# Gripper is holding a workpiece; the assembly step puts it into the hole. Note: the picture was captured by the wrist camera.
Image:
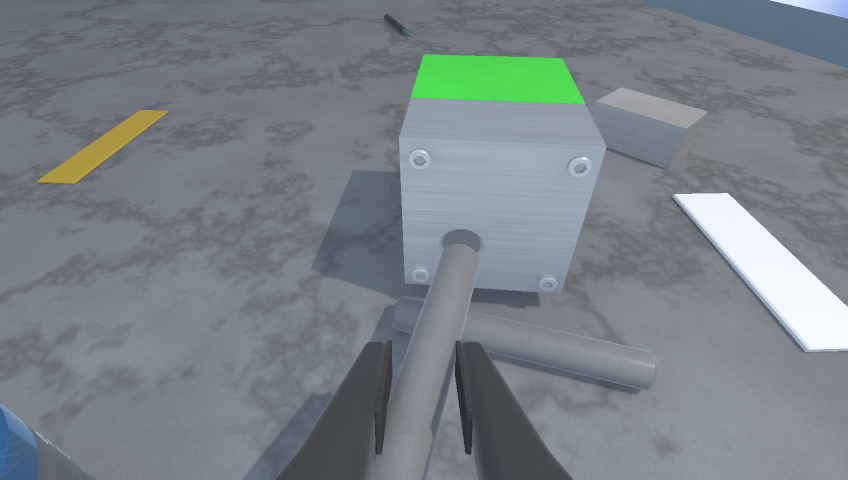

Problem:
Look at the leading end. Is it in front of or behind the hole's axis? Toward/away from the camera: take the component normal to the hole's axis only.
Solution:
in front

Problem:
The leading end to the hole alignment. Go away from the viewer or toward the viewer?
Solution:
away

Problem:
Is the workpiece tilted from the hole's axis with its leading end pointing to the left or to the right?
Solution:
right

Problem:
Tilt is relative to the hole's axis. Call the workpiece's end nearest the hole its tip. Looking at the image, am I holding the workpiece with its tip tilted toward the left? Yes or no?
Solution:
No
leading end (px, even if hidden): (461, 256)
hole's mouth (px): (461, 246)
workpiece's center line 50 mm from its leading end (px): (412, 419)
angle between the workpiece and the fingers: 31°
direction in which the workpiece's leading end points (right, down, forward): [0.26, -0.62, 0.74]
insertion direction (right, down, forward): [0.09, -0.64, 0.76]
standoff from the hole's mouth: 0.009 m
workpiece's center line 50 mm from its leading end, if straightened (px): (455, 428)
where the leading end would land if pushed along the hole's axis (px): (462, 235)
